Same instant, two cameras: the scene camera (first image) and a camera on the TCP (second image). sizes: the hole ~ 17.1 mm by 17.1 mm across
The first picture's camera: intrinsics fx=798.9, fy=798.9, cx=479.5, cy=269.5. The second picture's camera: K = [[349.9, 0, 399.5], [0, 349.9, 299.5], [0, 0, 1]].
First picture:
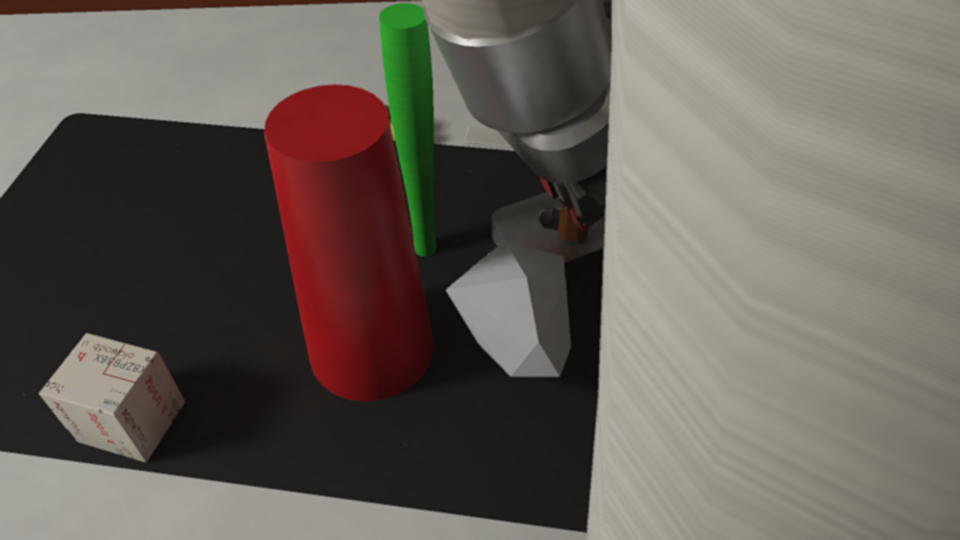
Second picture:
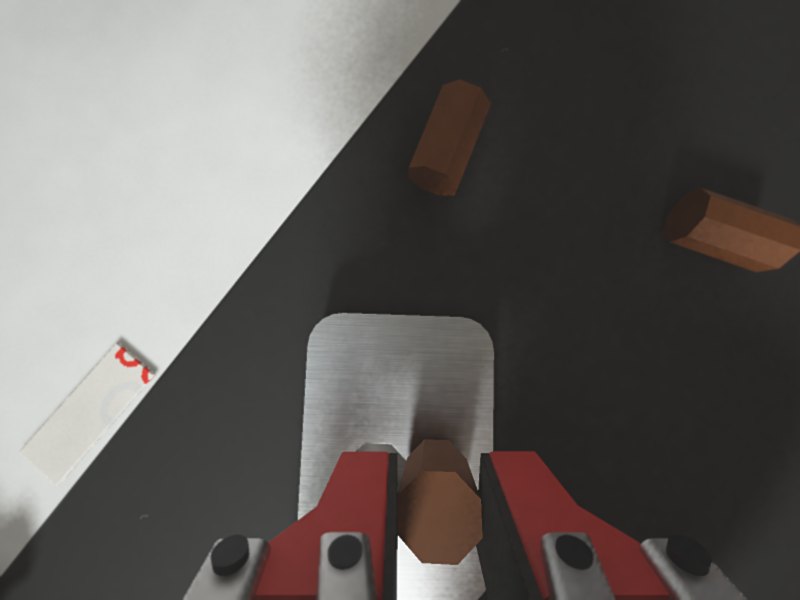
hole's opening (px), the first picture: [554, 218]
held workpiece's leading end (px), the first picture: [573, 232]
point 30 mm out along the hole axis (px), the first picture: [557, 179]
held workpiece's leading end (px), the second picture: [437, 471]
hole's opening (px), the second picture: [377, 476]
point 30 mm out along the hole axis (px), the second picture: [369, 541]
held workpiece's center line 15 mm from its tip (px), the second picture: [437, 490]
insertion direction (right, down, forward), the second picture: [-0.01, 0.09, 1.00]
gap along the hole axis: 2.2 mm
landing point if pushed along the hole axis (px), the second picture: [436, 467]
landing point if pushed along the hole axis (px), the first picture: [573, 235]
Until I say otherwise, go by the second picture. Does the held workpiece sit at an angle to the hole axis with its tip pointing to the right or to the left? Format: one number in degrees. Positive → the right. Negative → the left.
6
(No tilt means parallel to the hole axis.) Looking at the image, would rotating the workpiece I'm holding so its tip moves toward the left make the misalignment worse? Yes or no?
No
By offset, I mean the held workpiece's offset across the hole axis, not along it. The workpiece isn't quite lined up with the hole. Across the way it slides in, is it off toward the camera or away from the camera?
toward
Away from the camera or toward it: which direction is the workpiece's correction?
Away from the camera.
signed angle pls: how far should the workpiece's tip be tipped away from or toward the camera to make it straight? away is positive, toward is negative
-6°
